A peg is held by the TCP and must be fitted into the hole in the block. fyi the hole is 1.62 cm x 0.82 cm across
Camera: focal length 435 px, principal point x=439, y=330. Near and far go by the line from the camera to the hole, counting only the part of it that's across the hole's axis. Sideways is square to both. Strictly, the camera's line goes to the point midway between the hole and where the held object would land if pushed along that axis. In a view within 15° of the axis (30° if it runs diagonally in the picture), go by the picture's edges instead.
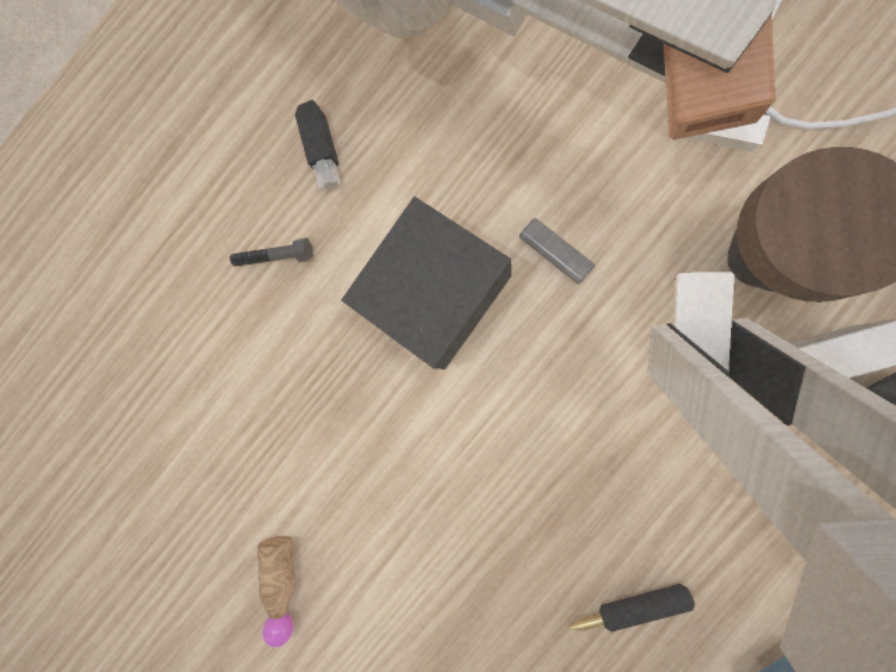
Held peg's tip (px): x=704, y=273

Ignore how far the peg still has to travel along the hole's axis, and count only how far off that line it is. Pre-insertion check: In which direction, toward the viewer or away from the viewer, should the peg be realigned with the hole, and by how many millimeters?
Away from the viewer, 5.3 mm

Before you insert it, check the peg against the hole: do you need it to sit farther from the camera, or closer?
Farther
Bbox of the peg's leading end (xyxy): [678, 272, 731, 273]

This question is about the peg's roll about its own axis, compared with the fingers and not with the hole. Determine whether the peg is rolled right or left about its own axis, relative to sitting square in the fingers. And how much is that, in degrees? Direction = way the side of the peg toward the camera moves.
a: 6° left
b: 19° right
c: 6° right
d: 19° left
d

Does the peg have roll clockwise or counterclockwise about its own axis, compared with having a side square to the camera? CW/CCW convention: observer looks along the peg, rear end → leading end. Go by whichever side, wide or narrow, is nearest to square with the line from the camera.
Clockwise
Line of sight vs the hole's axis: 74°
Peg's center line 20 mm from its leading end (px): x=700, y=334

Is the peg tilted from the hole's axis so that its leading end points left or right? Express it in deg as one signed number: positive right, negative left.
+6

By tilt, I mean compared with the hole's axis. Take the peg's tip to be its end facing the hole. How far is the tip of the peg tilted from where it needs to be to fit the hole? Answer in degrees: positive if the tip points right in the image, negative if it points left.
+6°
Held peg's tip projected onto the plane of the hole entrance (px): x=695, y=123

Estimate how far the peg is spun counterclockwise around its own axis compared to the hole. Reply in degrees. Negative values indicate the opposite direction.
0
